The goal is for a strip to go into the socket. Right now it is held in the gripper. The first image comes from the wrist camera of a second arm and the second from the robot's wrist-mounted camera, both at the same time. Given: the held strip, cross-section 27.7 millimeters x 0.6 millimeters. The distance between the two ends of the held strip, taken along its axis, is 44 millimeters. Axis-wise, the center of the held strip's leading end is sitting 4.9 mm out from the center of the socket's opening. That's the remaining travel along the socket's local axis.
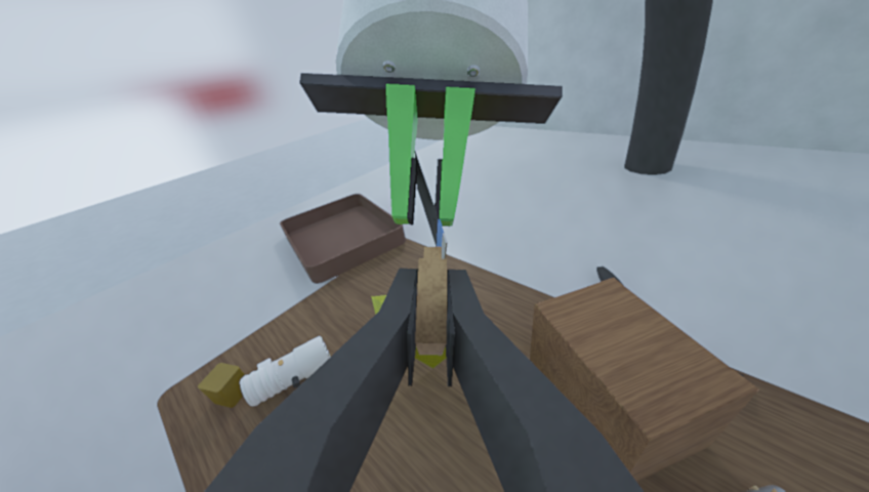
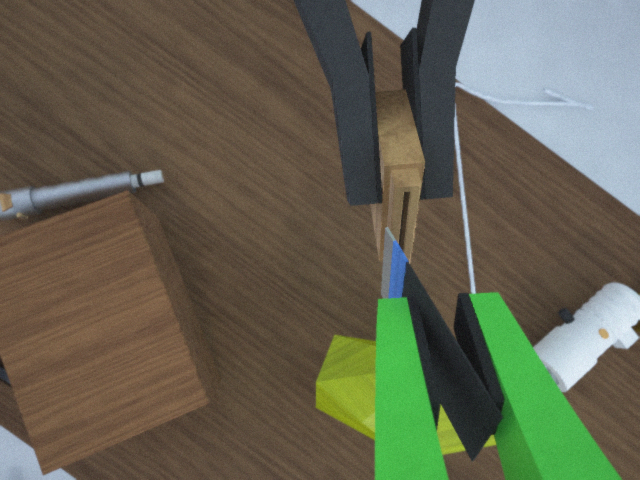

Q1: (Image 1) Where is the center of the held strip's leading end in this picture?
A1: x=445, y=257

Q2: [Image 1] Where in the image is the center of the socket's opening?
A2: x=432, y=264

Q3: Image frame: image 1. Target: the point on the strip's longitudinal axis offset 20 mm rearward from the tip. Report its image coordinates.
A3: x=431, y=215

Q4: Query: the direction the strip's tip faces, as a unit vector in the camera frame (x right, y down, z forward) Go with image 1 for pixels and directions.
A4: [0.28, 0.87, -0.40]

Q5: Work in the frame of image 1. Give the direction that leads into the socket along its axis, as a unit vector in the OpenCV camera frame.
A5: [-0.02, 0.91, -0.42]

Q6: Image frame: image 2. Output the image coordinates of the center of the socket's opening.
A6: x=402, y=233

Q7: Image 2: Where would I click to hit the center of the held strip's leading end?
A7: x=384, y=263

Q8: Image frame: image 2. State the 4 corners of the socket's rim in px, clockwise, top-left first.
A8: x=404, y=193, x=410, y=192, x=401, y=266, x=396, y=267

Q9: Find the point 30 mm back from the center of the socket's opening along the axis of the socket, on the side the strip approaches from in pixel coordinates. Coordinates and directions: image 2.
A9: x=426, y=349

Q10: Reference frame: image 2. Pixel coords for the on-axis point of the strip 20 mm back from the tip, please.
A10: x=423, y=333

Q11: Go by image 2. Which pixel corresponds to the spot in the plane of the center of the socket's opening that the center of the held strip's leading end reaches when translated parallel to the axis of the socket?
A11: x=381, y=247

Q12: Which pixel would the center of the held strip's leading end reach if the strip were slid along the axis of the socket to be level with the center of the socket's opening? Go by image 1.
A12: x=445, y=268

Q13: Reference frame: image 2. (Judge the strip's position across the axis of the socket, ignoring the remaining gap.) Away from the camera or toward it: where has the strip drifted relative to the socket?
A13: Away from it

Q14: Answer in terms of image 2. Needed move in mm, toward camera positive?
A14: 4 mm

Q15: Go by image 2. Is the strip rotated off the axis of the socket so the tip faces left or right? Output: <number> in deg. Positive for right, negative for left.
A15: -17.3

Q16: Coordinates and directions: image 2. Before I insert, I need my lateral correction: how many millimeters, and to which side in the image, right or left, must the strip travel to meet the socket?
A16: 6 mm, right

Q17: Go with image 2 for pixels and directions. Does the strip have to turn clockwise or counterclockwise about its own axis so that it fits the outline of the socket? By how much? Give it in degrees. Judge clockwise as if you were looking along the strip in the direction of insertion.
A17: 0.0°
